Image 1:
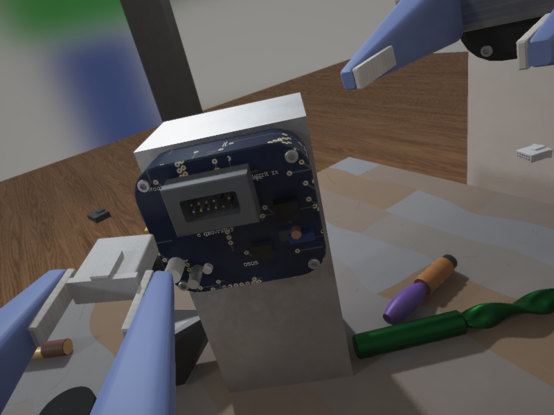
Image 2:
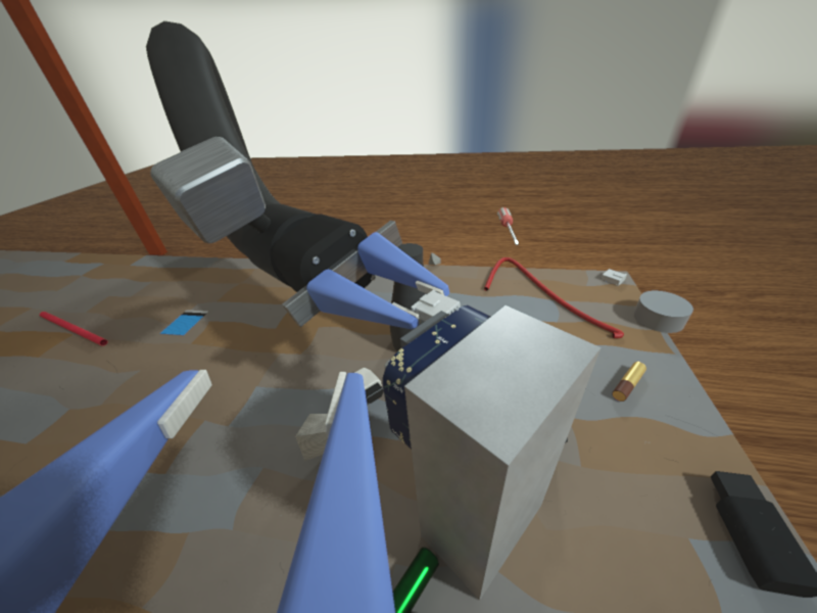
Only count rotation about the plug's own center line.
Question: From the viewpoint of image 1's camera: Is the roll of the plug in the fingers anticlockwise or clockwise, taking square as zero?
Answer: anticlockwise
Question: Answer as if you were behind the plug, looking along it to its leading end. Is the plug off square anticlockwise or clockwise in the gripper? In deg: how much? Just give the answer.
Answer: 7.5° anticlockwise
